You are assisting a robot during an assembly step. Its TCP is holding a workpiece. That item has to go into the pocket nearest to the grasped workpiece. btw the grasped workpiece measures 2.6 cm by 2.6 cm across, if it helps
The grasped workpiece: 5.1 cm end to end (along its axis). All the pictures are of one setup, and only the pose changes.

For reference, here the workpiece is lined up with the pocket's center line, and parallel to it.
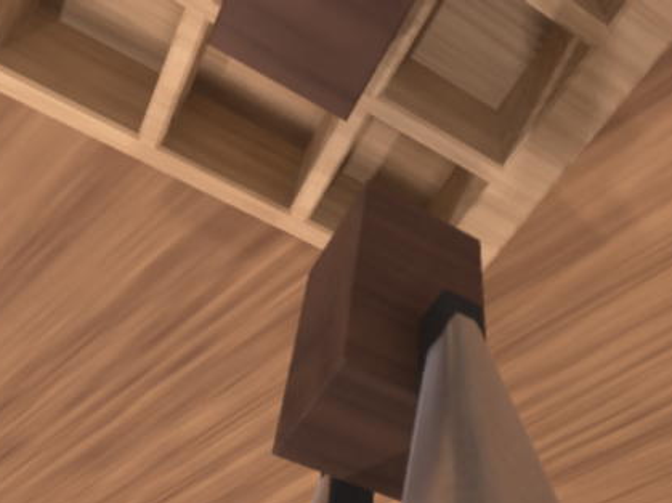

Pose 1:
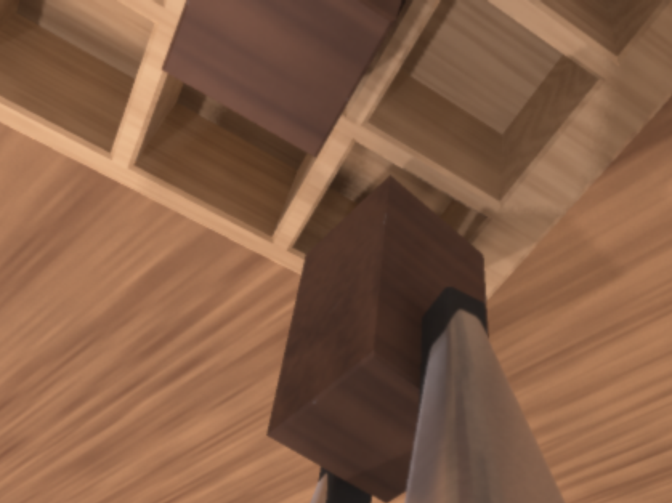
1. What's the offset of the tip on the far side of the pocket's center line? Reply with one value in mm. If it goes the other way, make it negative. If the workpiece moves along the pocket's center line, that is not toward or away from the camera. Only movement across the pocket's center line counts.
1

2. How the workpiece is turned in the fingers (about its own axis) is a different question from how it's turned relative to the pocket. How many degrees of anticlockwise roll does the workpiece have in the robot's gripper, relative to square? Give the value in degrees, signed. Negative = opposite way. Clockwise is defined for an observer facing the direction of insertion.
-13

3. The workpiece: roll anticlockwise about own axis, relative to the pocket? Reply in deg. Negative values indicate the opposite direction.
-13

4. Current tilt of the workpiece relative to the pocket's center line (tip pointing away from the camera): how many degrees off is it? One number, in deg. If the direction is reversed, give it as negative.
2

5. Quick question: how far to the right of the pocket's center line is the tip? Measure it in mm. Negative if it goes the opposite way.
3

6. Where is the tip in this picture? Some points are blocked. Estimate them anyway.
(394, 253)

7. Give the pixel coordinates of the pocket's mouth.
(385, 235)

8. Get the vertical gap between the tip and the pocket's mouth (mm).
4 mm
